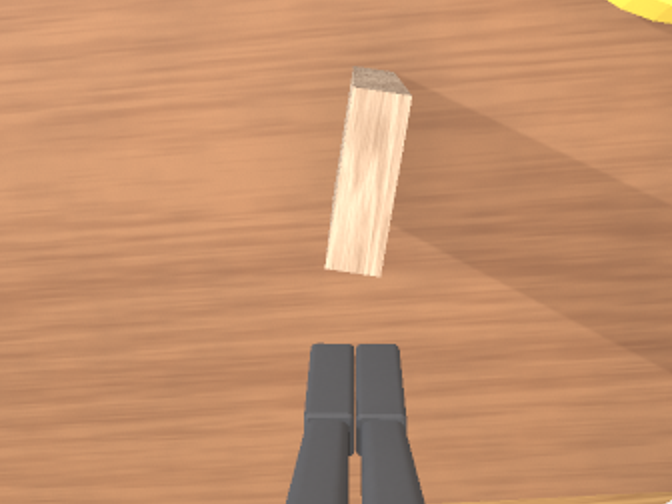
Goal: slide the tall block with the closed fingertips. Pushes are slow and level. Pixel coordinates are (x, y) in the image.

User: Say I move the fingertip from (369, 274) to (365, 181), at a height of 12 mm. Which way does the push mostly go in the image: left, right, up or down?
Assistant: up

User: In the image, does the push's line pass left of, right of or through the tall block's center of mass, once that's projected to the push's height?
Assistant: Through it

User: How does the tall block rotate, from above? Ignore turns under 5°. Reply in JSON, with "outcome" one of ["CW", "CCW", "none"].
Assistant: {"outcome": "none"}
